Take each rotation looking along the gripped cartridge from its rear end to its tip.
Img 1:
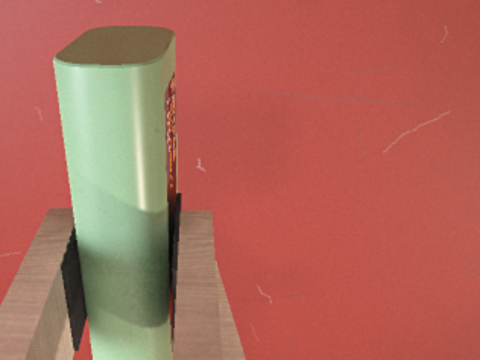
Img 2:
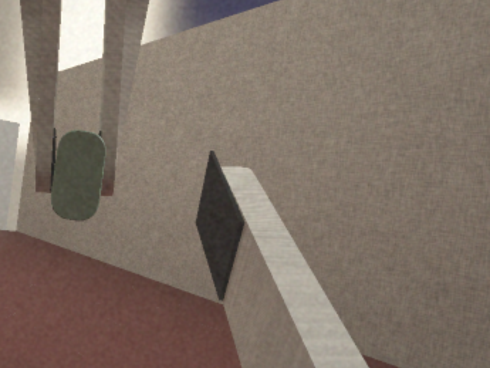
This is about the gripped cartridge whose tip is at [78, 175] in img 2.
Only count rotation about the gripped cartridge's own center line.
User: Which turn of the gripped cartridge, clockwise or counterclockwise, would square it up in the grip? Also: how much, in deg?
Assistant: clockwise, 4°
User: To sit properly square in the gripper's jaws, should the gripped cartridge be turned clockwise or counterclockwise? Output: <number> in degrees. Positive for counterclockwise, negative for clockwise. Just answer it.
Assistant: -4
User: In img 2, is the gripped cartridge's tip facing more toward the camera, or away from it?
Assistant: toward
